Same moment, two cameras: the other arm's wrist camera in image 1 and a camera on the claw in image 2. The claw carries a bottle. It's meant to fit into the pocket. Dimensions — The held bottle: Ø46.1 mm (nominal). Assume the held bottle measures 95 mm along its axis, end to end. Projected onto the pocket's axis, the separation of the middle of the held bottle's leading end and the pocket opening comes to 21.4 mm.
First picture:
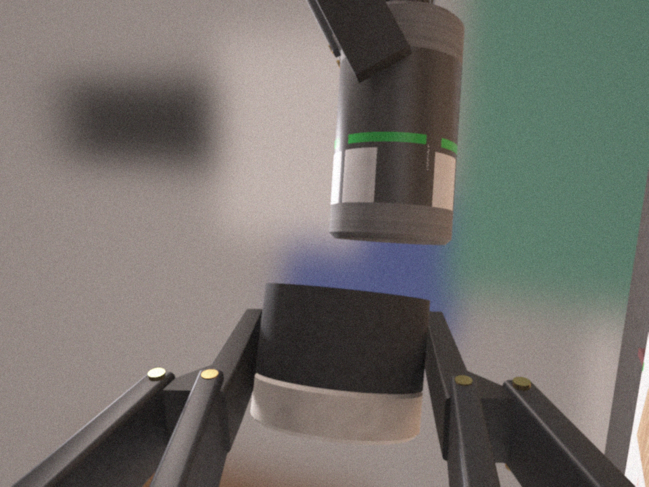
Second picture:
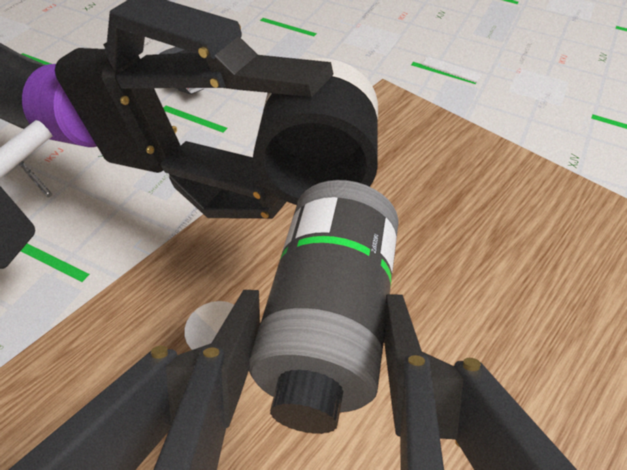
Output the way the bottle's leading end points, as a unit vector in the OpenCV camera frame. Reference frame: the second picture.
[0.19, -0.74, 0.65]

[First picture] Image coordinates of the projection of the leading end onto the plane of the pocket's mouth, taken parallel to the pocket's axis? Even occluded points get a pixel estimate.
(384, 297)

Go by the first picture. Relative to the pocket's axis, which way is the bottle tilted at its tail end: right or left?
Left

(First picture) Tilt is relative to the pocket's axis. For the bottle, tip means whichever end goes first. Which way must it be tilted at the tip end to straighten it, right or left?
left

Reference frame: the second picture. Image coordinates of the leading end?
(346, 215)

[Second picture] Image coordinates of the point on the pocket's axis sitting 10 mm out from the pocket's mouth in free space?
(313, 180)

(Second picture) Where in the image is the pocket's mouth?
(314, 165)

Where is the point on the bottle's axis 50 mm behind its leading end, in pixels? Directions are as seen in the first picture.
(397, 110)

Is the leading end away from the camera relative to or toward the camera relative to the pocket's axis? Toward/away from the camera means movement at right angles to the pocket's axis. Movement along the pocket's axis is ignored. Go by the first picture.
Away

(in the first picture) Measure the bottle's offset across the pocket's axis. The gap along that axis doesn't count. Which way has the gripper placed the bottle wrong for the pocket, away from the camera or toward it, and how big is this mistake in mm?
Away from the camera, 13.3 mm.

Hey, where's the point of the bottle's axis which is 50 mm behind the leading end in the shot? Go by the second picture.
(327, 308)

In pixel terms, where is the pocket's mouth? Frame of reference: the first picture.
(347, 292)

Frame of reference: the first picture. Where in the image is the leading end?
(389, 241)

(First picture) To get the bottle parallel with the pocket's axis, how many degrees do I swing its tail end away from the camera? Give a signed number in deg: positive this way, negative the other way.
6

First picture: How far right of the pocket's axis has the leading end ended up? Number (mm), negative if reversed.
13.4

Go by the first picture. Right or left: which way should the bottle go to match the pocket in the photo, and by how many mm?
Left, 13.4 mm

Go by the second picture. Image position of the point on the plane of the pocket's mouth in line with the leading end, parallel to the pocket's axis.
(348, 182)

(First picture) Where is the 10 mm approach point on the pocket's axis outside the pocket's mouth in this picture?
(350, 264)

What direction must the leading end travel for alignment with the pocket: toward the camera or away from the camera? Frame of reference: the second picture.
Toward

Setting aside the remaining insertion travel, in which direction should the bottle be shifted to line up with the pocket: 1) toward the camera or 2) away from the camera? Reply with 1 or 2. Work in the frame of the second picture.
1
